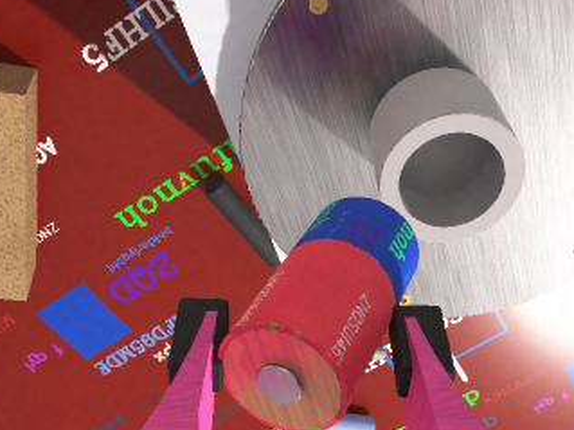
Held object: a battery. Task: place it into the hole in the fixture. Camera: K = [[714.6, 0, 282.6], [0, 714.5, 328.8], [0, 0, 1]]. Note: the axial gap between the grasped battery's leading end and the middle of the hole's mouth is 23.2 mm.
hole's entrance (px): (451, 182)
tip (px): (364, 246)
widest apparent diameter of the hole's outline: 110 px
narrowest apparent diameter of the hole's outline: 91 px
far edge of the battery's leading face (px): (375, 293)
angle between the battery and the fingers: 22°
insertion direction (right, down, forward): [0.01, -0.64, 0.77]
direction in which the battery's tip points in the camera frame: [0.39, -0.58, 0.72]
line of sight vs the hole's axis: 31°
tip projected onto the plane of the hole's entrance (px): (357, 197)
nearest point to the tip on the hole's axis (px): (468, 231)
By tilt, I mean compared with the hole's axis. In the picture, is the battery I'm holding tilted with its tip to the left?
No
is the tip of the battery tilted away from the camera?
yes
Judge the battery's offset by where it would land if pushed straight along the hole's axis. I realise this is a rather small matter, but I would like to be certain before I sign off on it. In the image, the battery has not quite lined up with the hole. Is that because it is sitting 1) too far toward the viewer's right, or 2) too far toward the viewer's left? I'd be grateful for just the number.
2
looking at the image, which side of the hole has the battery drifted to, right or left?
left
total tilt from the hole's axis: 22°
